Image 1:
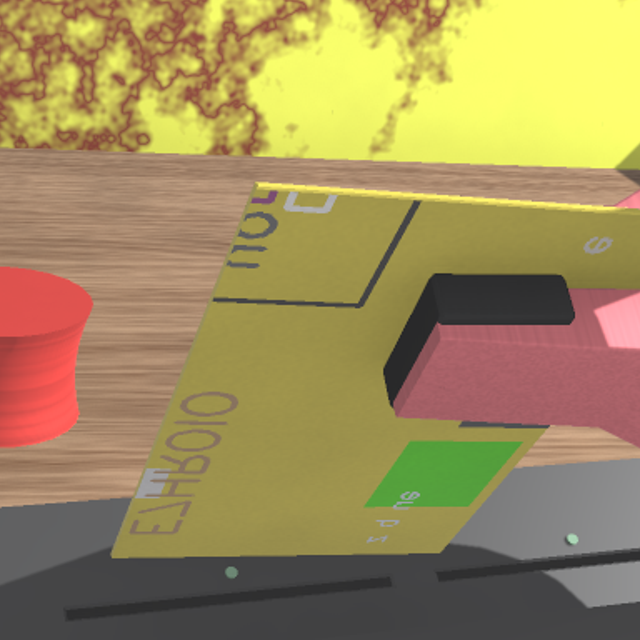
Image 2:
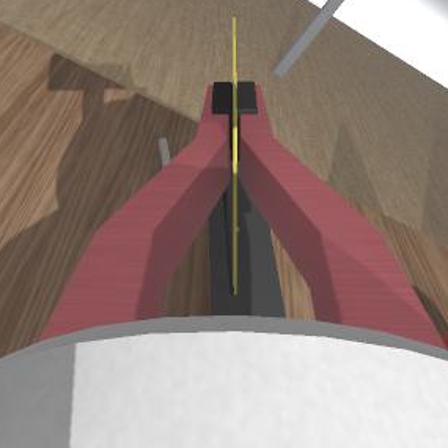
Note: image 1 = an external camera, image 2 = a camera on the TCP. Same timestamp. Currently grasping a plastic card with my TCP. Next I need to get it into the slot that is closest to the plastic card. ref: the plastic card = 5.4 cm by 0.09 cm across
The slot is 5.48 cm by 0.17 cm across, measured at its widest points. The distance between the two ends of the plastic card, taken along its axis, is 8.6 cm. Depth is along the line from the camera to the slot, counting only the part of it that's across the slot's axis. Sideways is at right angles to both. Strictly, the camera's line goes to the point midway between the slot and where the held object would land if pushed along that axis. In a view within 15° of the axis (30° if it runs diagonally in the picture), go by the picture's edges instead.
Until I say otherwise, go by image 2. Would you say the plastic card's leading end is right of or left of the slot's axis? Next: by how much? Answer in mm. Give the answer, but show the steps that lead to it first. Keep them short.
Tip at (234, 228), slot at (227, 230)
Gap along the axis ≈ 9.5 mm
Pushed straight in, it lands at (234, 241)
Its miss has a component of 6.6 px right
Scale that way ≈ 2.23 px/mm
Offset = 6.6 / 2.23 = 3.0 mm
Answer: 3.0 mm right

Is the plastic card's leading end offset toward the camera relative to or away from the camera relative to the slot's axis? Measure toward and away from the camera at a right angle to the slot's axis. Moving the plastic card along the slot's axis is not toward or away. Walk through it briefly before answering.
Image 2: tip at (234, 228), slot at (227, 230)
Image 1: tip at (281, 553), slot at (236, 596)
Let g be the gap along the axis, d the offset away from image 2's camera, and s the offset to the right in image 2
s ≈ 3.0 mm
In image 2 it looks 0.7 mm out along the axis: 0.55 g + 0.83 d - 0.01 s = 0.7
In image 1 it looks 9.4 mm out along the axis: 0.46 g - 0.53 d + 0.72 s = 9.4
Solving: g = 9.5 mm, d = -5.4 mm
Answer: toward

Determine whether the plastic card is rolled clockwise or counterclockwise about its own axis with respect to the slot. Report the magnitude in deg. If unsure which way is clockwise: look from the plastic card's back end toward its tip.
4 degrees clockwise
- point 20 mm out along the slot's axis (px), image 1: (267, 543)
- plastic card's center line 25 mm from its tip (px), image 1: (328, 478)
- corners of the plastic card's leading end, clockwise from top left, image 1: (119, 553), (430, 548), (431, 553), (120, 558)
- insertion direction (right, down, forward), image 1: [-0.25, 0.48, 0.84]
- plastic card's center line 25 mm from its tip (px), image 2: (234, 190)
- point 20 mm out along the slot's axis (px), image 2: (227, 201)
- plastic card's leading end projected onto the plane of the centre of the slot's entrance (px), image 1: (265, 578)
